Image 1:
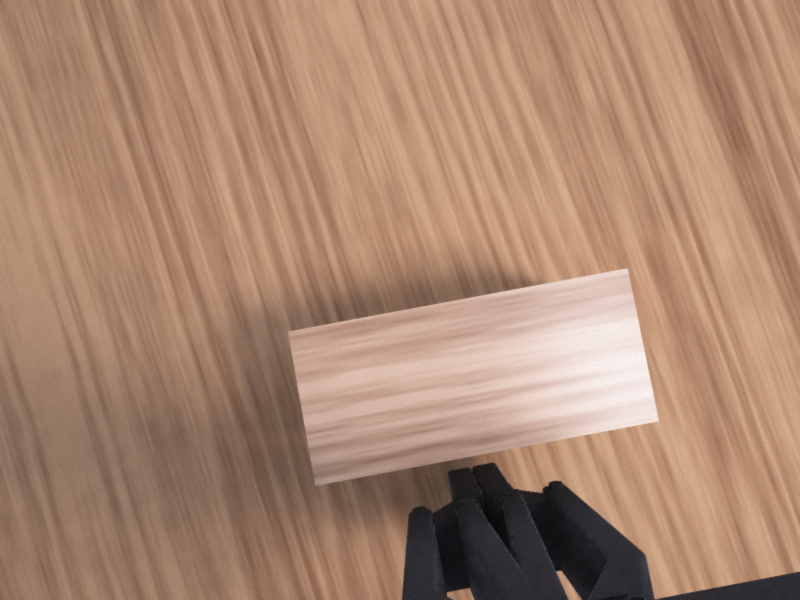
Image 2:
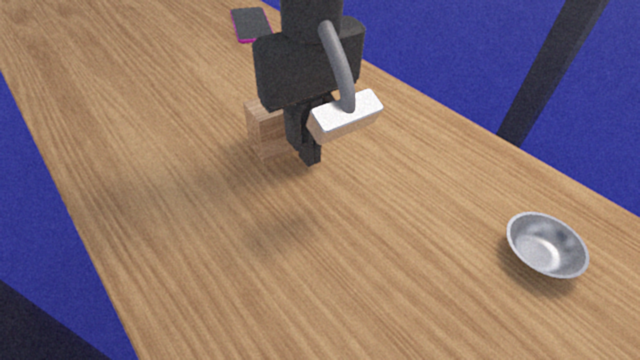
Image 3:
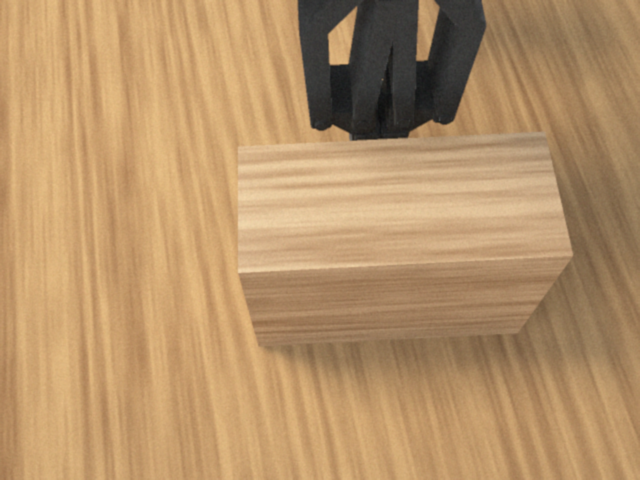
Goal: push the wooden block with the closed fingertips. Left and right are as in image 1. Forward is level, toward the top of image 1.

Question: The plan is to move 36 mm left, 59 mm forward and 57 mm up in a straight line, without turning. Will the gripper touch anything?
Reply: Yes
